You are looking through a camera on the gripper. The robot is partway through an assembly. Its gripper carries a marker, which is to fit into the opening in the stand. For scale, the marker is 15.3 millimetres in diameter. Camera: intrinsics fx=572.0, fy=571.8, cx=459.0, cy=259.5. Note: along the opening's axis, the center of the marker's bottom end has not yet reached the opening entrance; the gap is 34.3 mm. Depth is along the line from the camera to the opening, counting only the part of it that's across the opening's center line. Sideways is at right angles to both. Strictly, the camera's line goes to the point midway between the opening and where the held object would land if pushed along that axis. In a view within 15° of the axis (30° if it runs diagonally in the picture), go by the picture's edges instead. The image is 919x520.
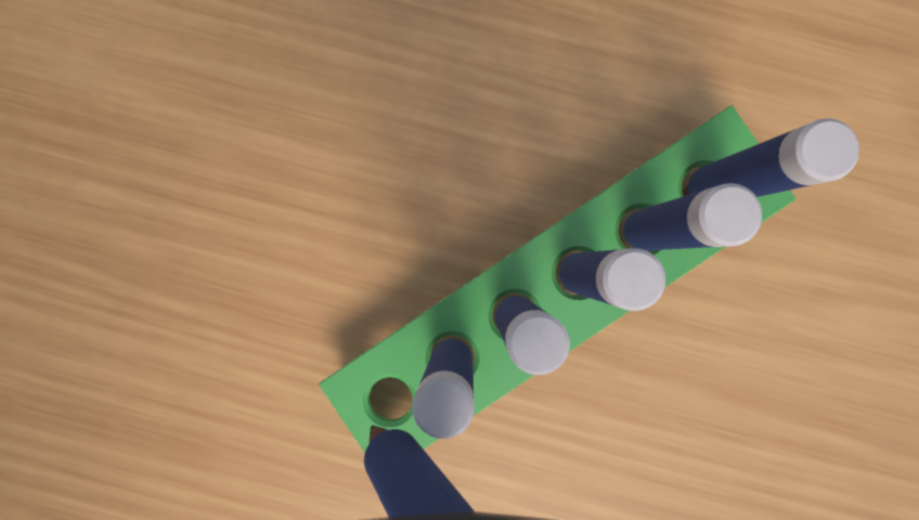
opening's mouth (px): [389, 400]
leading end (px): [372, 427]
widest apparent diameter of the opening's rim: 45 px
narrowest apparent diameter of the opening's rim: 44 px
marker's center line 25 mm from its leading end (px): [390, 455]
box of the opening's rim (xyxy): [367, 378, 411, 422]
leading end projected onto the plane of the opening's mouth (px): [388, 400]
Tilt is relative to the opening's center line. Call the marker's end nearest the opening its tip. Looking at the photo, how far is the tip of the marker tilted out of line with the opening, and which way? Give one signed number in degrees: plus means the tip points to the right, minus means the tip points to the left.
-19°
